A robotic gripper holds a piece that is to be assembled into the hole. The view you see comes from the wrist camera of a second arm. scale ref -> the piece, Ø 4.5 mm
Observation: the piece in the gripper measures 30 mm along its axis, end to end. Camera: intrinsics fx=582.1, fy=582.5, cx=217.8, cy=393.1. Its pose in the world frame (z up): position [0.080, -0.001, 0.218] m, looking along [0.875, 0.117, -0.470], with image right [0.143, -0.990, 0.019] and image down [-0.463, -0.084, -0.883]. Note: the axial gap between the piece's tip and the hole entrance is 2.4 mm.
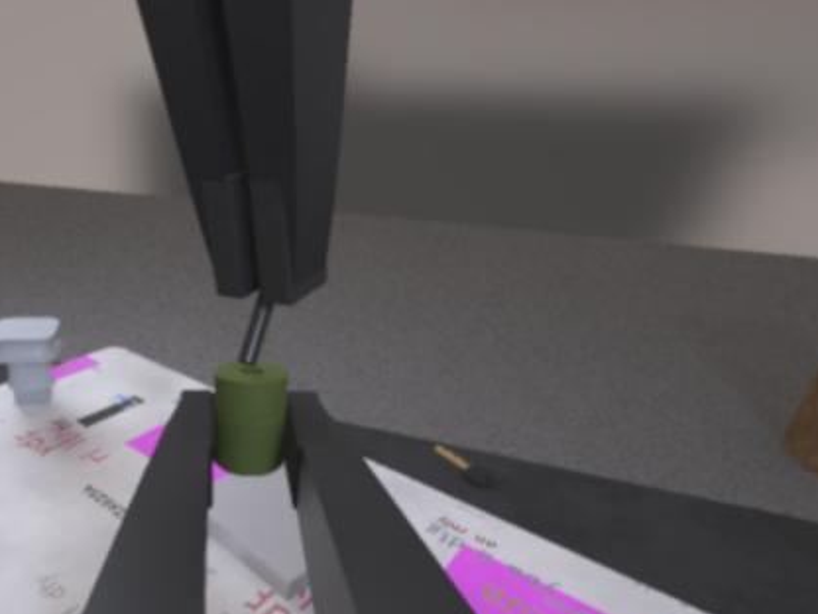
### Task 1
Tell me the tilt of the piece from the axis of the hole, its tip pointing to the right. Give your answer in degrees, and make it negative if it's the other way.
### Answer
-15
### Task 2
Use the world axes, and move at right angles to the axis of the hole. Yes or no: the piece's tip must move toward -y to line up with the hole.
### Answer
Yes
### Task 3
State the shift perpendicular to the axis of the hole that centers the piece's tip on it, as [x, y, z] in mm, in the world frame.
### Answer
[2.3, -1.0, -0.3]
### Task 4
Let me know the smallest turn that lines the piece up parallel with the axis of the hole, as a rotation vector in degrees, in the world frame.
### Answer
[-13, -25, 3]
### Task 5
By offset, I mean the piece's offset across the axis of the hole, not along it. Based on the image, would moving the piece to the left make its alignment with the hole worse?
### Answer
Yes
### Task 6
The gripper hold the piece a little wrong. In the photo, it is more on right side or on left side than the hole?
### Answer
Left side
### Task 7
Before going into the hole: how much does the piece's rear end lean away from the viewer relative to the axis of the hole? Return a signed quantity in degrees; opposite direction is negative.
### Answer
+24
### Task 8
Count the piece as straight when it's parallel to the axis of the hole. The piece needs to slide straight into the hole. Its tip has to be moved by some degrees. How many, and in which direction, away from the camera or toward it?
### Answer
24 degrees, away from the camera.
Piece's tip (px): (246, 363)
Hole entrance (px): (251, 370)
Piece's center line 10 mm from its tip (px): (258, 323)
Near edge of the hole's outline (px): (251, 374)
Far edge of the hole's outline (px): (251, 367)
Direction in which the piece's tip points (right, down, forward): [-0.30, 0.95, -0.08]
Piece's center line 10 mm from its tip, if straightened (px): (247, 321)
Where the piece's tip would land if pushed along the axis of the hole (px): (246, 373)
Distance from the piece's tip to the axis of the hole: 3 mm
